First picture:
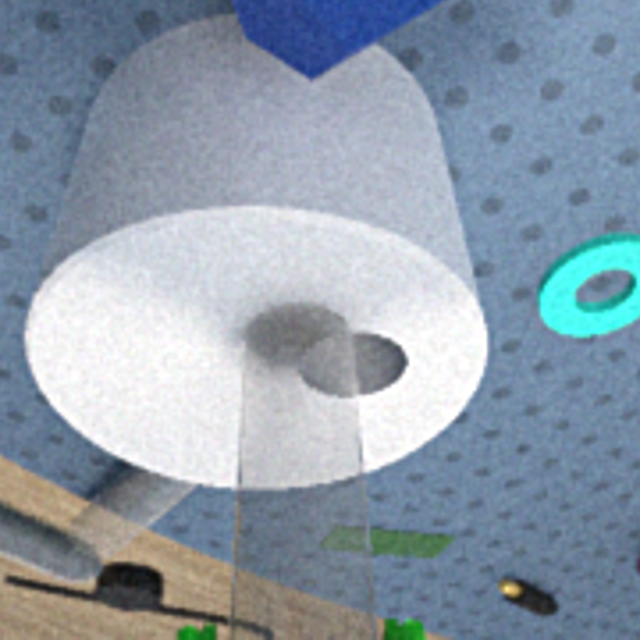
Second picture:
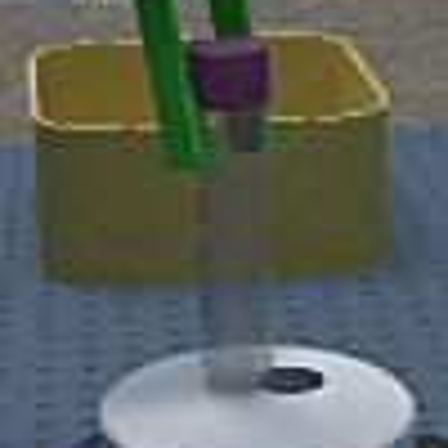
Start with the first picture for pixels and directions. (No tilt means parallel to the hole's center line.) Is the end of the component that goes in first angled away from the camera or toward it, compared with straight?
away

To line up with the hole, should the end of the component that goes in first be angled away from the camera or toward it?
toward

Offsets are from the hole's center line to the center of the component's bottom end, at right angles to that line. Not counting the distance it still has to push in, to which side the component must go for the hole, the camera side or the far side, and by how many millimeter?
To the far side, 10 mm.

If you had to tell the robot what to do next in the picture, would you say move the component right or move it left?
I'd say move it right.

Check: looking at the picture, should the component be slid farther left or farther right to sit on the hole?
Farther right

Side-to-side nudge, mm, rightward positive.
9 mm
